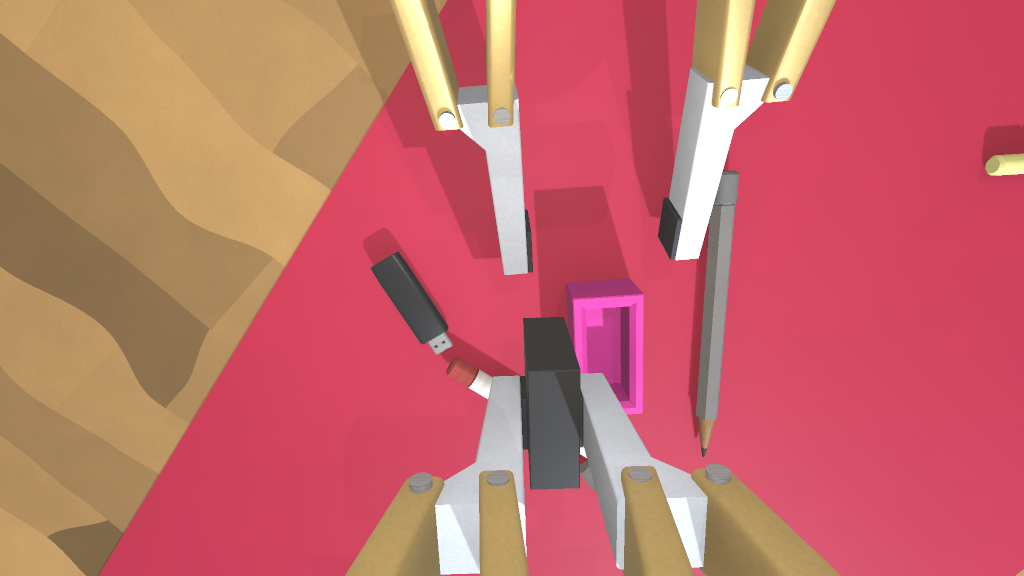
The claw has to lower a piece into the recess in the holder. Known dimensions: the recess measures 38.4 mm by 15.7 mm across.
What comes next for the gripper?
Roll the piece 2° counterclockwise, as seen from its tail end. Shift the piece 23.1 mm right and 8.7 mm away from the camera. Then push it straight in.
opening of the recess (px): [609, 358]
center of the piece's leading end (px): [544, 366]
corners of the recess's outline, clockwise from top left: [586, 311], [630, 308], [630, 403], [589, 406]
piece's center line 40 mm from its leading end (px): [554, 430]
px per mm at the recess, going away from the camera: 2.5
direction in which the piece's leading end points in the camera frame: [0.00, -0.28, 0.96]
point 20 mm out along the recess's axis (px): [621, 384]

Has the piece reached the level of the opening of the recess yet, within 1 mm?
no
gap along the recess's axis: 8.6 mm
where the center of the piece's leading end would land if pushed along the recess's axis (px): [542, 355]
